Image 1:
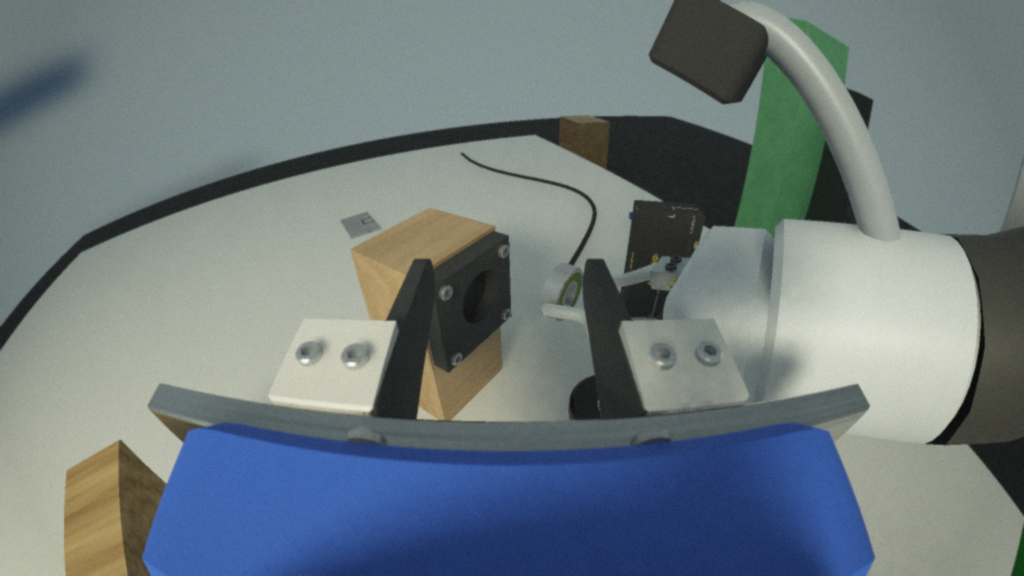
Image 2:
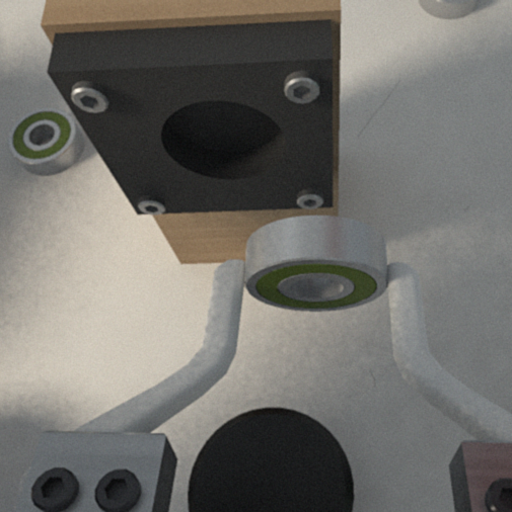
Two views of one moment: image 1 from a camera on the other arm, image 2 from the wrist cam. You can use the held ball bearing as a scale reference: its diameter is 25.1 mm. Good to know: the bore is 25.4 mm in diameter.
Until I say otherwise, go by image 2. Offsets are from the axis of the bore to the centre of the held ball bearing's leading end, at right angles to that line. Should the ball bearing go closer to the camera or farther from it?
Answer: Farther
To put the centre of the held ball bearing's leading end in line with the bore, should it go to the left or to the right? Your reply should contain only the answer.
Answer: left
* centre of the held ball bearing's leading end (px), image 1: (555, 289)
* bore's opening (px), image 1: (481, 297)
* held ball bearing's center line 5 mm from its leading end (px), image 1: (564, 293)
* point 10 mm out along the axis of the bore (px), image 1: (499, 304)
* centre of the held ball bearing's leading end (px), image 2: (316, 249)
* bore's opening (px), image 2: (224, 144)
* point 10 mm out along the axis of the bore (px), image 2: (222, 185)
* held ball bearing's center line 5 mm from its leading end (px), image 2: (316, 274)
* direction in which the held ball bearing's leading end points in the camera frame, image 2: [0.00, -0.94, 0.34]
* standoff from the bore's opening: 27.2 mm
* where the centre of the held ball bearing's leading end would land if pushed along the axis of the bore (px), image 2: (313, 127)
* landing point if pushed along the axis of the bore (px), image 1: (505, 270)
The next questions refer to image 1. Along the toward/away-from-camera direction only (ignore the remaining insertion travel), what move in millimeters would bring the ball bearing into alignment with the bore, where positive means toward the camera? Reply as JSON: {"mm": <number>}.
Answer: {"mm": 11.2}
